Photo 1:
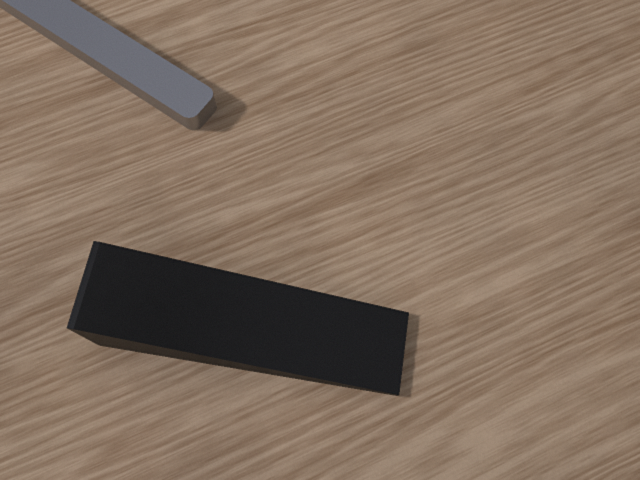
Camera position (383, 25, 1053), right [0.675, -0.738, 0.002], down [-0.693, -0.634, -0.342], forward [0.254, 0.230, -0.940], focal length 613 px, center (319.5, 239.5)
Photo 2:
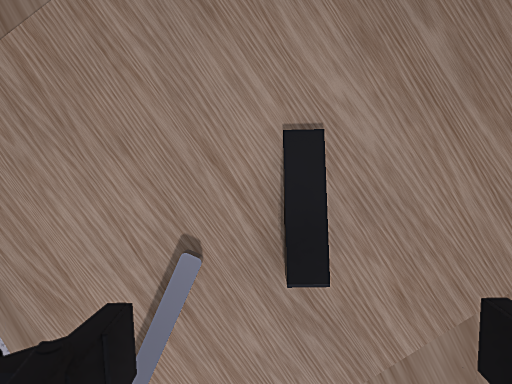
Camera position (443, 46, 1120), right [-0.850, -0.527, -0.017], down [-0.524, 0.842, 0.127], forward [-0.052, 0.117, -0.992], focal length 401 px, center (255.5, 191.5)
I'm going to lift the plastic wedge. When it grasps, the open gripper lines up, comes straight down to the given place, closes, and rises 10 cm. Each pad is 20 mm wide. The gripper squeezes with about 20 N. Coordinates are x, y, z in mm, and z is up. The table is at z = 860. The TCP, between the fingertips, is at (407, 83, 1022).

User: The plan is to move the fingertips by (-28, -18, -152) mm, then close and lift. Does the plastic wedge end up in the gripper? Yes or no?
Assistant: Yes

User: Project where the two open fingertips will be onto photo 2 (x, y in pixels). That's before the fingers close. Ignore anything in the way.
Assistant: (262, 220) and (403, 218)

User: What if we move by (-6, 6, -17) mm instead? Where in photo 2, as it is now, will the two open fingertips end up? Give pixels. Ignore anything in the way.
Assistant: (160, 336) and (453, 332)

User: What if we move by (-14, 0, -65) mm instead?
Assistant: (212, 280) and (424, 277)
